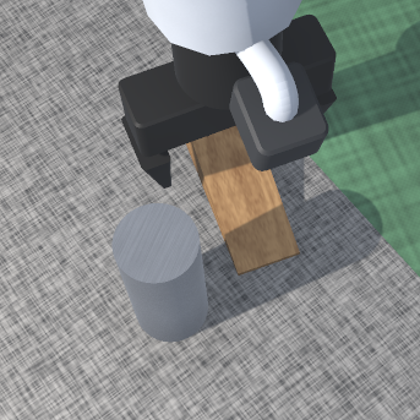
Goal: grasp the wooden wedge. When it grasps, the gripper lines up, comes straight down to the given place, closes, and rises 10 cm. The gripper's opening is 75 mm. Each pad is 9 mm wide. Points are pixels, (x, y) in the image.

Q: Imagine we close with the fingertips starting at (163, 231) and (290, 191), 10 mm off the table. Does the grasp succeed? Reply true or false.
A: true
